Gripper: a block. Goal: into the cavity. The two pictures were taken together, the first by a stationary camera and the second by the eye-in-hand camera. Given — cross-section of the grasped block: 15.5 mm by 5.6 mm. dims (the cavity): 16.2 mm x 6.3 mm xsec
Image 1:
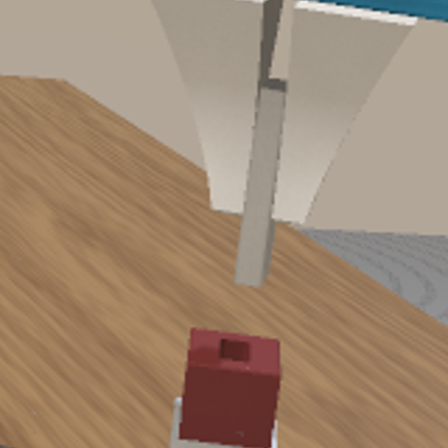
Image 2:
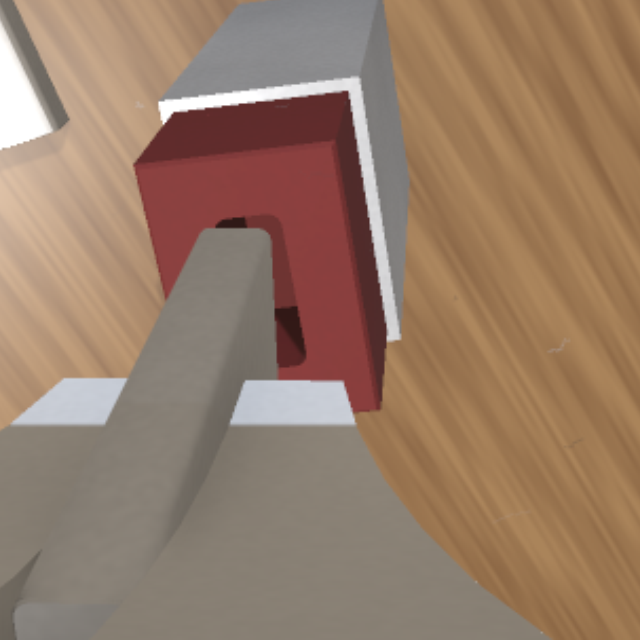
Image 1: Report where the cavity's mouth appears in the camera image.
(235, 350)
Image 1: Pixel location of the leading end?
(251, 277)
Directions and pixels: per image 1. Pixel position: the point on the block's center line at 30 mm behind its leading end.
(272, 127)
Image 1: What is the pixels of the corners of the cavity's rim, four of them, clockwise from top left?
(220, 338), (250, 342), (250, 362), (219, 358)
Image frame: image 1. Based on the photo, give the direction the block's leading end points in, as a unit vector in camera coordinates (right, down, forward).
[-0.13, 0.90, 0.43]
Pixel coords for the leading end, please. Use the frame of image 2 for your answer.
(240, 315)
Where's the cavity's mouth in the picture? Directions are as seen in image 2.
(261, 294)
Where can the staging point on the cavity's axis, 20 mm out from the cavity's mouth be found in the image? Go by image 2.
(220, 419)
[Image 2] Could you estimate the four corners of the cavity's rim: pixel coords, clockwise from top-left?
(211, 220), (279, 212), (308, 364), (244, 371)
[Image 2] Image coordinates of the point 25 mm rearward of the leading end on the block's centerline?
(163, 533)
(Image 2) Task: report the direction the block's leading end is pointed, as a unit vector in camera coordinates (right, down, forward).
[0.03, -0.34, 0.94]
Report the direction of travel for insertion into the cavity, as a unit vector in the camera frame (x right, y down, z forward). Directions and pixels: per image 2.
[0.03, -0.34, 0.94]
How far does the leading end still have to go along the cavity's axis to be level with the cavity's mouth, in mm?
14 mm
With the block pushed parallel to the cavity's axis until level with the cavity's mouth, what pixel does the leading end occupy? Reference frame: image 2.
(266, 241)
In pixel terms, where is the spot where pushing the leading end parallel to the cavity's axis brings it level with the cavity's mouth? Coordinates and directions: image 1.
(242, 344)
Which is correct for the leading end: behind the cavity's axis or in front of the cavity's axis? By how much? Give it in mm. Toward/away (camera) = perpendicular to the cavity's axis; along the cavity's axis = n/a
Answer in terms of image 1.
Behind, 5 mm
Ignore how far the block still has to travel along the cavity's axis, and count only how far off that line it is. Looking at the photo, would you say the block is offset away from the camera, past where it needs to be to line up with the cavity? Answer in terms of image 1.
Yes
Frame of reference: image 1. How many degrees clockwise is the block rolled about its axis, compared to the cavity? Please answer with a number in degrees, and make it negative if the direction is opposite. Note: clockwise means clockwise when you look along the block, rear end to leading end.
7.6
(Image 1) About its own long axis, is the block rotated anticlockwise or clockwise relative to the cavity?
Clockwise
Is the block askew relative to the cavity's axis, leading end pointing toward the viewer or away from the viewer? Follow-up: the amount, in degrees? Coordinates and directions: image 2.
0.0°
